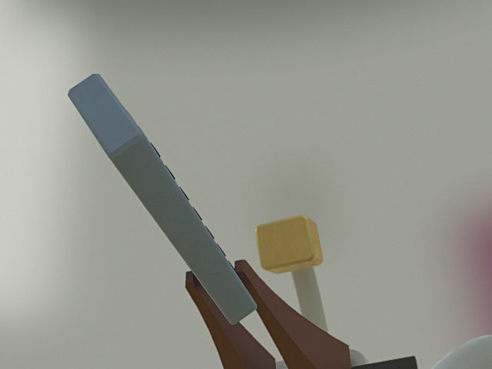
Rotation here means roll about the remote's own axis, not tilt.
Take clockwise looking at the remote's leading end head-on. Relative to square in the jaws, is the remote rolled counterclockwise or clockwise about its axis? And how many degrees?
29° counterclockwise

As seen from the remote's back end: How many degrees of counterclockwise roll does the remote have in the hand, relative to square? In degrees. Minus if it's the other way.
-29
